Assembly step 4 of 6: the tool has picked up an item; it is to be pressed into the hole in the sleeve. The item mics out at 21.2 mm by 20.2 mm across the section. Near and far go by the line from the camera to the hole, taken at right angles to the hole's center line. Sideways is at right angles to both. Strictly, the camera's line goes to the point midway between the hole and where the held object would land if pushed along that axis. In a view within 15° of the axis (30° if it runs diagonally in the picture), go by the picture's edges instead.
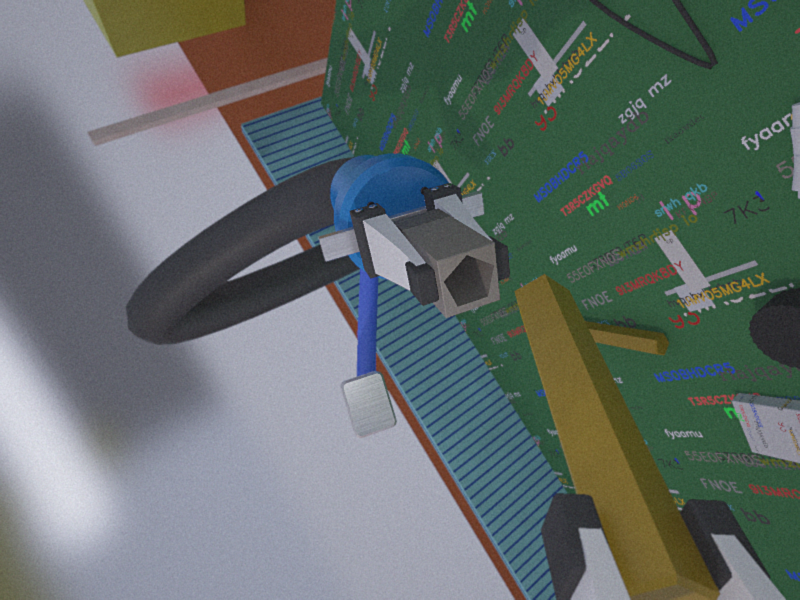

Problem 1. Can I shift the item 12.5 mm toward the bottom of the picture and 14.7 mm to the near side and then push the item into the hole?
Not yet. Swing the item's tail end 19.7° toward the top of the picture and 9.2° to the far side, pivoting on its tip. Twist it 7.7° counterclockwise, as seen from its tail end. Then make that move, and slide it straight in.
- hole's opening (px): x=470, y=281
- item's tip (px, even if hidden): x=540, y=296
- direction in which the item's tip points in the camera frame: [0.04, -0.57, 0.82]
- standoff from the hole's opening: 23.3 mm
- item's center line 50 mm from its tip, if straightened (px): x=634, y=362
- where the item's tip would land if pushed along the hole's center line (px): x=510, y=275
